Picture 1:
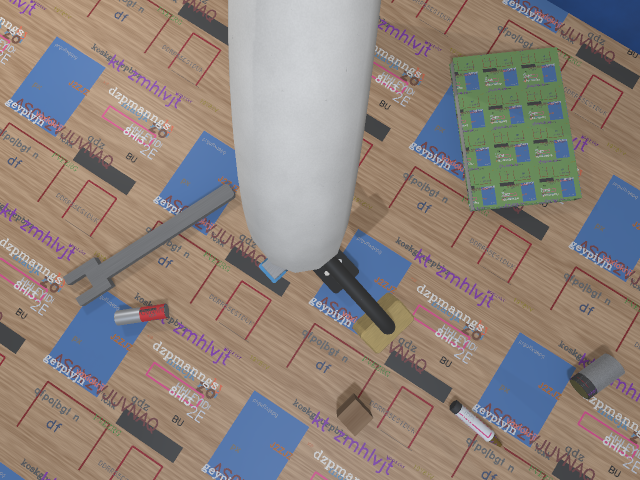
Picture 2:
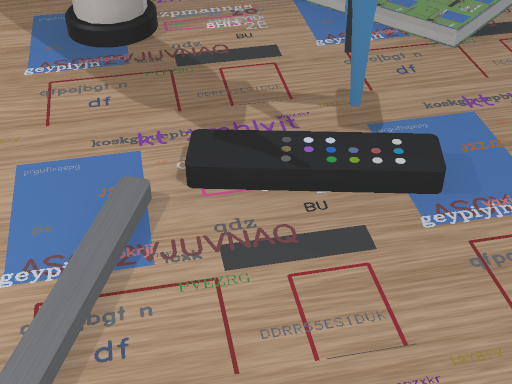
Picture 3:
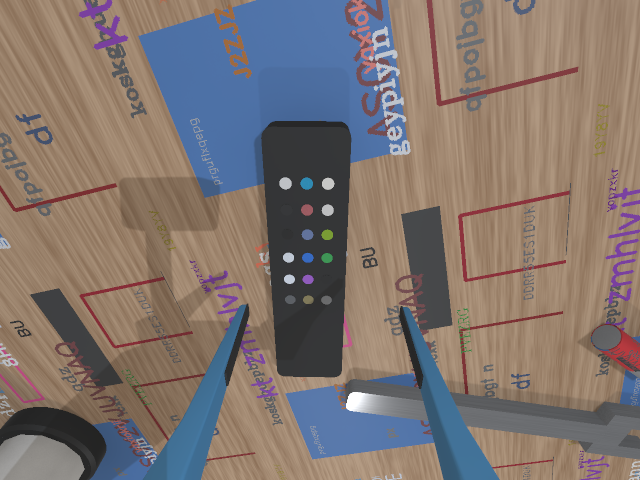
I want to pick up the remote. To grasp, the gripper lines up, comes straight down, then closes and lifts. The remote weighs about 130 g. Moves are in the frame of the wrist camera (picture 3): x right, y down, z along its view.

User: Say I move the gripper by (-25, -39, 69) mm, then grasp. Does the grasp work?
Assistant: No.
